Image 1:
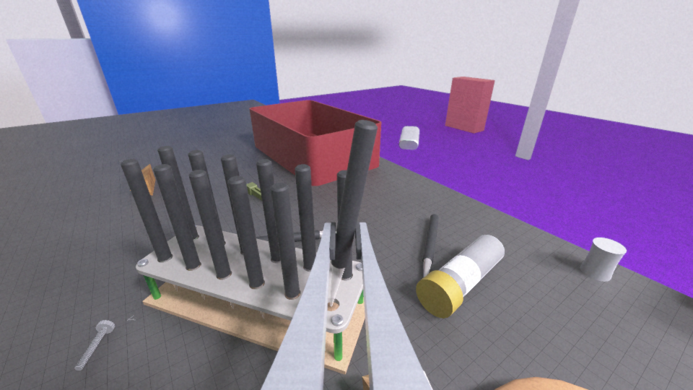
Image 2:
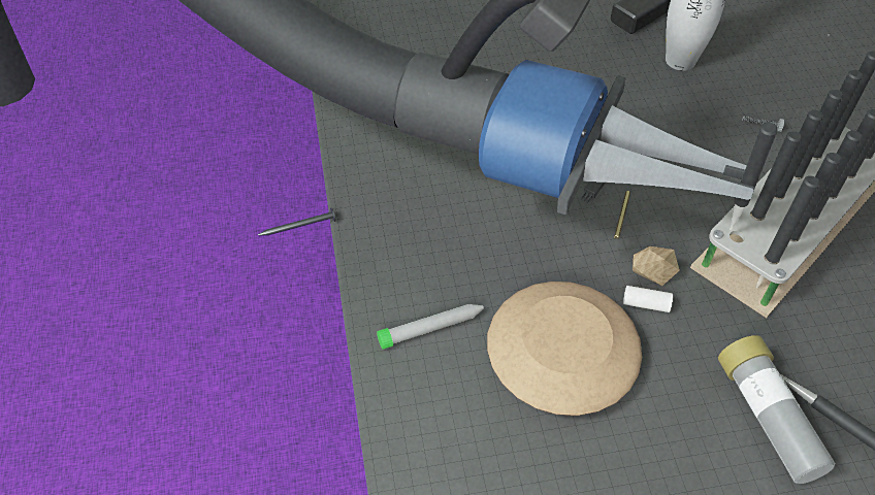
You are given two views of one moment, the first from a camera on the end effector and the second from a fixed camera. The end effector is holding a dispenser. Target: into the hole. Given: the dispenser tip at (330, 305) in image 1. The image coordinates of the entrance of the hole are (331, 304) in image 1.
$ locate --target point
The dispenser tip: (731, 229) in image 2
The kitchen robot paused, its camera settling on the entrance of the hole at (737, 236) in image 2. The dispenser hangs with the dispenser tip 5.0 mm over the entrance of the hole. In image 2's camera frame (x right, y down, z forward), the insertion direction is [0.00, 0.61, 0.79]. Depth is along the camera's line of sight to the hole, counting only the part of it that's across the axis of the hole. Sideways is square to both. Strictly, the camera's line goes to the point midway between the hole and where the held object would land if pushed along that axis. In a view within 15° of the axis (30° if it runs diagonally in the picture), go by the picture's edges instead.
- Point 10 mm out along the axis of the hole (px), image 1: (330, 291)
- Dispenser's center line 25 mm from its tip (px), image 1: (337, 272)
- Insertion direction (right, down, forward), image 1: [0.00, 0.88, 0.47]
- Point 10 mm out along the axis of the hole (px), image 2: (741, 226)
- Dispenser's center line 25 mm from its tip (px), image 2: (739, 207)
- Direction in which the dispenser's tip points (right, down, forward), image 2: [0.10, 0.50, 0.86]
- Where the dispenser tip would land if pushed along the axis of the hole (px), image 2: (728, 234)
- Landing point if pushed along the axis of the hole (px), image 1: (331, 311)
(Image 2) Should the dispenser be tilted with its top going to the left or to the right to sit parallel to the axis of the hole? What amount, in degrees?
Right, 1 degree
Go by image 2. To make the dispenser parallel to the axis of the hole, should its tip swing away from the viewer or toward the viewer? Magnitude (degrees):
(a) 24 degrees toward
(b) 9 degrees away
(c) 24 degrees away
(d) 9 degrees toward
d
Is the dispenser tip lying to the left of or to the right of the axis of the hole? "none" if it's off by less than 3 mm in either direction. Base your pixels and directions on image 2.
Left
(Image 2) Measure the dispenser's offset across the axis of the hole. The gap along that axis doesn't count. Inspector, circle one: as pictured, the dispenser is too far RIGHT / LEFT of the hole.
Left
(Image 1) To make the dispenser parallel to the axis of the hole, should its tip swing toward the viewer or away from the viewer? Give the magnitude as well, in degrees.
Toward, 3 degrees
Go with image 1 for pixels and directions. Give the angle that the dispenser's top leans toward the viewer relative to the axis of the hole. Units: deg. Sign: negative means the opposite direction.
3
